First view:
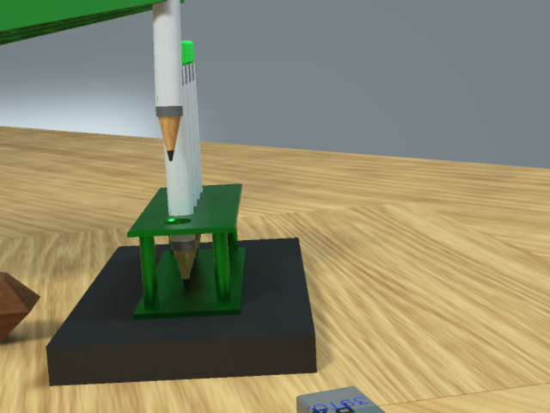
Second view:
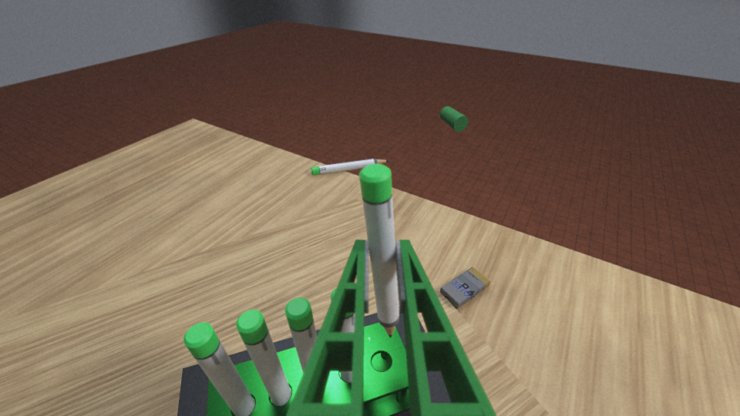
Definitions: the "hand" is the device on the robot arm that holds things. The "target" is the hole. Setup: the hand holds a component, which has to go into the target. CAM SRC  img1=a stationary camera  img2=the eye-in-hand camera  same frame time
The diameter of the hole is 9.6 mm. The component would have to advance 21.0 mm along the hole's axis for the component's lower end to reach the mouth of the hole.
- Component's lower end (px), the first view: [170, 161]
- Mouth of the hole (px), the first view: [176, 221]
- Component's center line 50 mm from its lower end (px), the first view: [166, 8]
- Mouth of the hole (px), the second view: [381, 360]
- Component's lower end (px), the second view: [390, 336]
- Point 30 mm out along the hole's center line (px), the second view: [383, 327]
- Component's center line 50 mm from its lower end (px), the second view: [383, 262]
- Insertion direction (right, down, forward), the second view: [0.00, 0.77, 0.64]
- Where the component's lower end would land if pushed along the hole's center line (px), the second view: [388, 359]
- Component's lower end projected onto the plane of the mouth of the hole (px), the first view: [175, 223]
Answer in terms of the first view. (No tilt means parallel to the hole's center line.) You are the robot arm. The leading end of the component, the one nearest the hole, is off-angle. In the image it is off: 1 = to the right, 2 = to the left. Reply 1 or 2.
2
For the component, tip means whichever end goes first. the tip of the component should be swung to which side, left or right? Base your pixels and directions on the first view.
right
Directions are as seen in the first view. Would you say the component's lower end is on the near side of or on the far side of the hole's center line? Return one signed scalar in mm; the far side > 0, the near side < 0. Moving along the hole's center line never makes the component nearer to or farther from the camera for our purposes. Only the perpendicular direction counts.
-3.6
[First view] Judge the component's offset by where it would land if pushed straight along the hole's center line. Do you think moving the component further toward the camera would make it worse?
Yes
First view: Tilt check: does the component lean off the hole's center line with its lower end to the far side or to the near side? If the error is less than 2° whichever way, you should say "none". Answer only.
Near side
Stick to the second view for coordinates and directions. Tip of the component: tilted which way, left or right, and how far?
5.1° to the right
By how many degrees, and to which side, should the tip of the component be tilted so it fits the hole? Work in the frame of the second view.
5.1° to the left
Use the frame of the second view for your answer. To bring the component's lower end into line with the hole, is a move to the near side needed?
Yes
